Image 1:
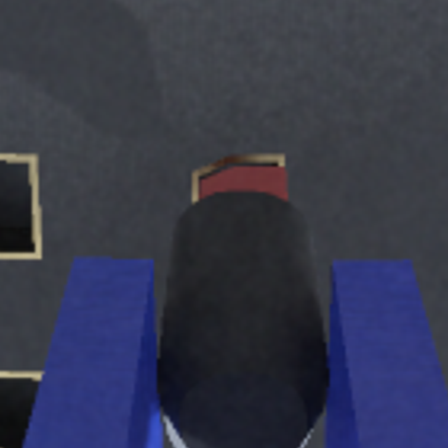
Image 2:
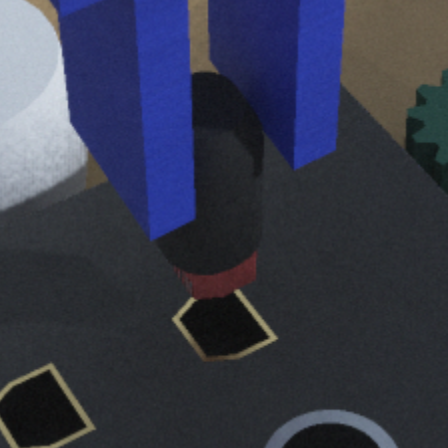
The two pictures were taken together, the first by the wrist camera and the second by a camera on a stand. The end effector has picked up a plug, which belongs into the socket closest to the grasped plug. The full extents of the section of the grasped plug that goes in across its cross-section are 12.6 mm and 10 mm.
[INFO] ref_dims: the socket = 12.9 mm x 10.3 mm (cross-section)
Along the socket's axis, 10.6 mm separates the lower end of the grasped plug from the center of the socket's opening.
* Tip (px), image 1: (242, 212)
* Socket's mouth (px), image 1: (238, 208)
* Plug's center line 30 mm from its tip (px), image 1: (242, 359)
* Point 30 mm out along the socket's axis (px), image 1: (253, 307)
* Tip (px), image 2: (207, 265)
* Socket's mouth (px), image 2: (221, 324)
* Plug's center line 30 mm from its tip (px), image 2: (204, 147)
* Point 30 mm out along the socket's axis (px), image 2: (215, 190)
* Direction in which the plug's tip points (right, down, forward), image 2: [-0.03, 0.65, 0.76]
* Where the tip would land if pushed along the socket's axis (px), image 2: (209, 310)
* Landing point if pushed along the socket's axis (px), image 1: (237, 184)

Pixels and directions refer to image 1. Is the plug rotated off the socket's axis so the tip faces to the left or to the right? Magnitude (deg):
Right, 4°

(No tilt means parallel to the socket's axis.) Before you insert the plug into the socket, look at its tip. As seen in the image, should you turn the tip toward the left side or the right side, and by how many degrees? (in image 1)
The left side, 4 degrees

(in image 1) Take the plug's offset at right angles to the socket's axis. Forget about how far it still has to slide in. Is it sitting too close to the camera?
Yes

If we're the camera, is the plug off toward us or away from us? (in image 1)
toward us

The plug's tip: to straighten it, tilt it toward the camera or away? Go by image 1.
Away, by 7°.
